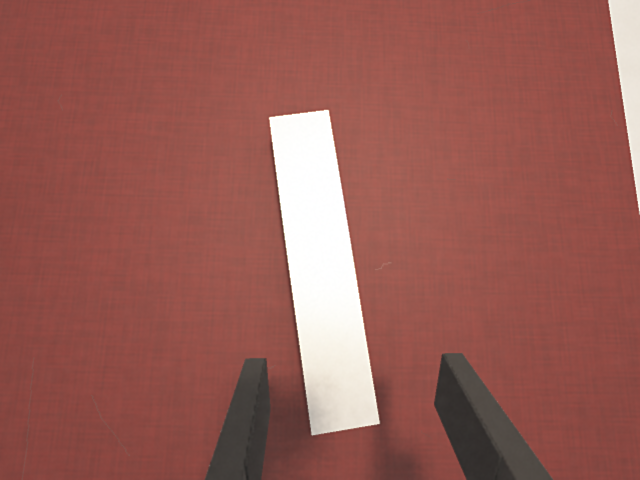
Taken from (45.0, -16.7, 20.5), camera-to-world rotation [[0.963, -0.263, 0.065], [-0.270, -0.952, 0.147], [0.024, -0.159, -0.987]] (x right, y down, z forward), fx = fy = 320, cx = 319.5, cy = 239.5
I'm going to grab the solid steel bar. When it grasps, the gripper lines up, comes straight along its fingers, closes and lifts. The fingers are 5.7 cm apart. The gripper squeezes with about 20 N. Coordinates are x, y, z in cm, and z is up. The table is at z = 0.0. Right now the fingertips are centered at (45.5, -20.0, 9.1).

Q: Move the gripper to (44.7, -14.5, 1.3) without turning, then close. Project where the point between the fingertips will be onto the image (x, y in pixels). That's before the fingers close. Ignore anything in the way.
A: (297, 256)

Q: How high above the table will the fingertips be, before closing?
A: 1.3 cm

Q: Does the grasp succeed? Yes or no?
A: No

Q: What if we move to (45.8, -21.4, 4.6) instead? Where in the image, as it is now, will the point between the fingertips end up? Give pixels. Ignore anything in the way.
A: (356, 384)

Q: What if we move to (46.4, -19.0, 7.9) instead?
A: (364, 339)

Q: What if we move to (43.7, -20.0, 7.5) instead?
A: (302, 384)

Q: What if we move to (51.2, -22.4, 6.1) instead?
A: (488, 379)

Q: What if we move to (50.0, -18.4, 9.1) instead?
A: (463, 298)

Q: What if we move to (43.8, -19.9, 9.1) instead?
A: (304, 393)

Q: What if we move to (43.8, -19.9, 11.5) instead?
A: (301, 425)
